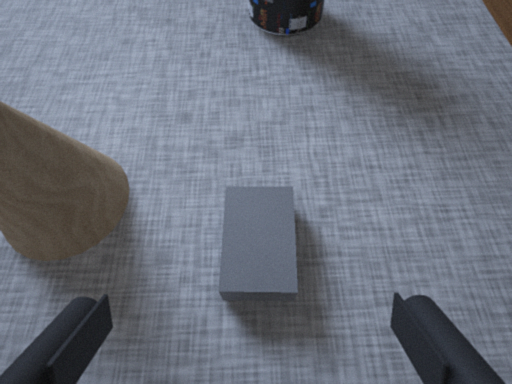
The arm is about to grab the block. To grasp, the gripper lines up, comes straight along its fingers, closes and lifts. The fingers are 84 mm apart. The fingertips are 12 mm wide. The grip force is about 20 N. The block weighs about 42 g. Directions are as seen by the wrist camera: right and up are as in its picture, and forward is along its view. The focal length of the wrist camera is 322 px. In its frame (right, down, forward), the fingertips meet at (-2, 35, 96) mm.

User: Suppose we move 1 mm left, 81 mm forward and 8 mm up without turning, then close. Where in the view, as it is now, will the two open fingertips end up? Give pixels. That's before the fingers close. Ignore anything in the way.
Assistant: (175, 242) and (328, 241)

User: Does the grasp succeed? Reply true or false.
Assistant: true
